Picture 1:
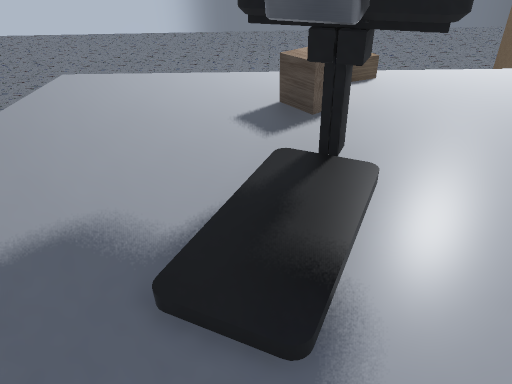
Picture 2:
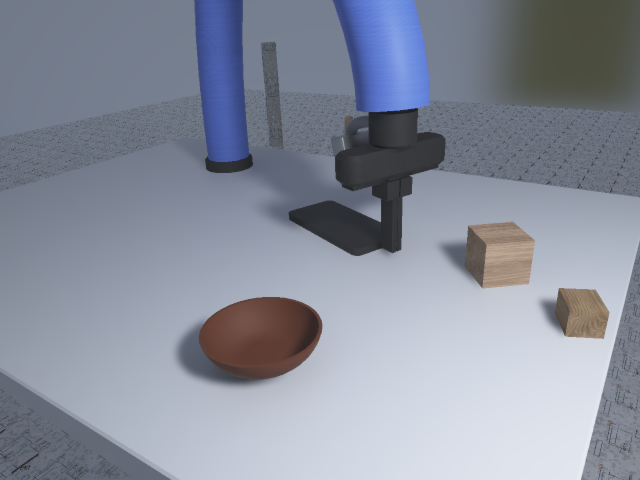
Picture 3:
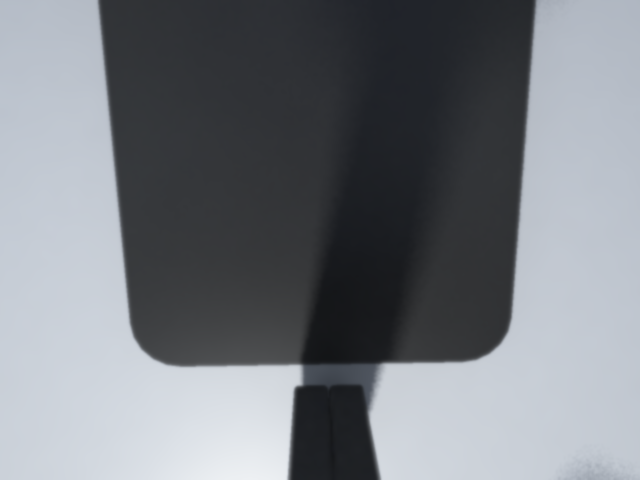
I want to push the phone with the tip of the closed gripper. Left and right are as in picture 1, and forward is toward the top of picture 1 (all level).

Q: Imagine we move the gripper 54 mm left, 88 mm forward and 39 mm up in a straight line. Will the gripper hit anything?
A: No
